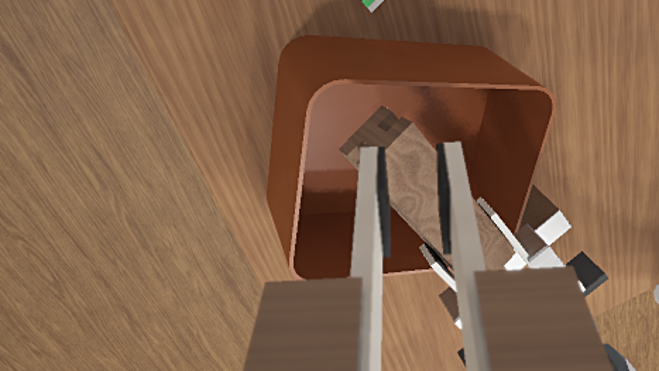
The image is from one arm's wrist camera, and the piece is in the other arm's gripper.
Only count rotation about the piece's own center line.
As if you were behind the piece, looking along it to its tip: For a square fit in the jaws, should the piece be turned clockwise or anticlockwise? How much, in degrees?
11.0° anticlockwise
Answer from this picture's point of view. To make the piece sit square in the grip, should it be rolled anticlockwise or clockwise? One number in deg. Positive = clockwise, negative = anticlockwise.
11.0
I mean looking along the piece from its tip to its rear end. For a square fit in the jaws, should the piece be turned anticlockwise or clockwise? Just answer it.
clockwise
